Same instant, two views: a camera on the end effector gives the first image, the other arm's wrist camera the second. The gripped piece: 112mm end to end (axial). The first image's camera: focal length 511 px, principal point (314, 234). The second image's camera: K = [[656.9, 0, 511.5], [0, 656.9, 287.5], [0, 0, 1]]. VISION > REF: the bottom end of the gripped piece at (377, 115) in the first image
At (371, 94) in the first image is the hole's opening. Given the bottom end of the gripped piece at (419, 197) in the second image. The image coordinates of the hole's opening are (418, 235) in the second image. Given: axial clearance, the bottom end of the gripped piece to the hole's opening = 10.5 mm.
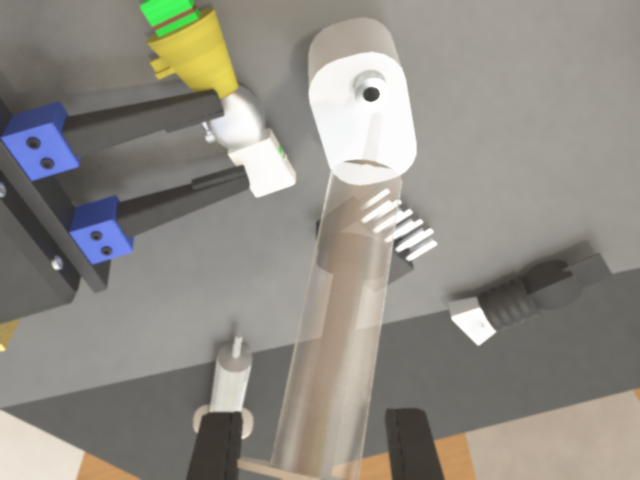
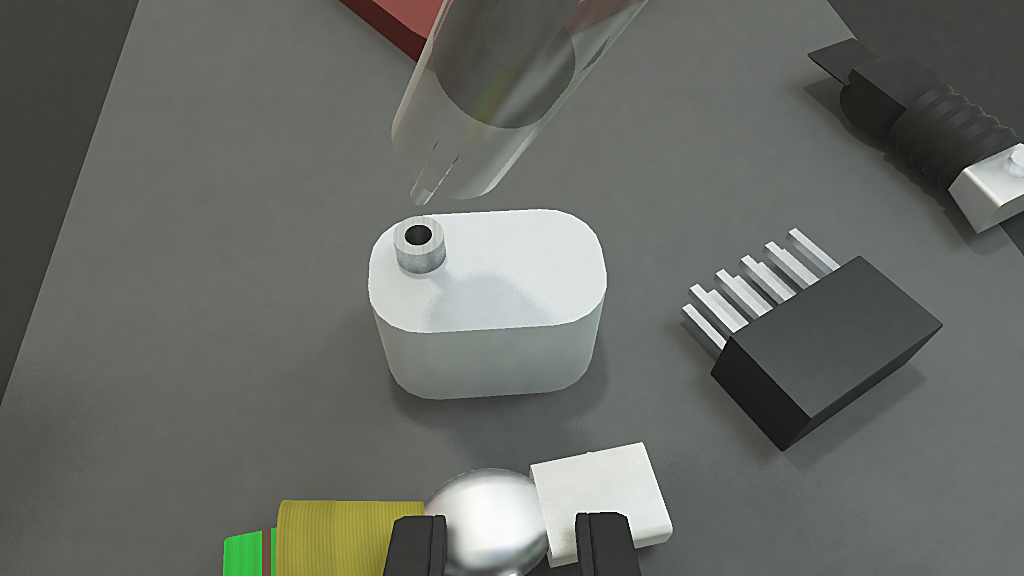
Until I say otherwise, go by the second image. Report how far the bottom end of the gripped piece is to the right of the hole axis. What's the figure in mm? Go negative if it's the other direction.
+1

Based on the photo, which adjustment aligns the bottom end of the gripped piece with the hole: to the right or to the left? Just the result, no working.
left

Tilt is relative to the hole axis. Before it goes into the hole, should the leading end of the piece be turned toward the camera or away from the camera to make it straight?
toward

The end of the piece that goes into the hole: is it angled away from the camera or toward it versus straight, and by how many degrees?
Away from the camera, 21°

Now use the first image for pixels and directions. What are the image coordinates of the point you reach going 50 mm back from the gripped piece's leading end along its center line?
(348, 279)

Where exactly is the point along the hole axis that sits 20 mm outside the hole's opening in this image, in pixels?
(378, 129)

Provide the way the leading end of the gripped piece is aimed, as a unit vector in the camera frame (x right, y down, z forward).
[0.19, -0.91, 0.37]

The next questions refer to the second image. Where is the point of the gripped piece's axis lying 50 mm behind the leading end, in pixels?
(522, 26)

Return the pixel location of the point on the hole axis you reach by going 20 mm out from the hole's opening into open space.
(406, 161)

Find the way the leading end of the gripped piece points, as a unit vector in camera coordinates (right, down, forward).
[-0.38, 0.29, 0.88]

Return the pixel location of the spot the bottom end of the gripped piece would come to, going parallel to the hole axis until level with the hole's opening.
(424, 233)

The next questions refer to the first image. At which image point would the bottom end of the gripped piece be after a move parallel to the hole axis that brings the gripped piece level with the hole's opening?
(373, 98)

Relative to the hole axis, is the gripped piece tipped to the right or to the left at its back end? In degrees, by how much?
left, 18°

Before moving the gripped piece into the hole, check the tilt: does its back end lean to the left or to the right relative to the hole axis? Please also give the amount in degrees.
left, 18°
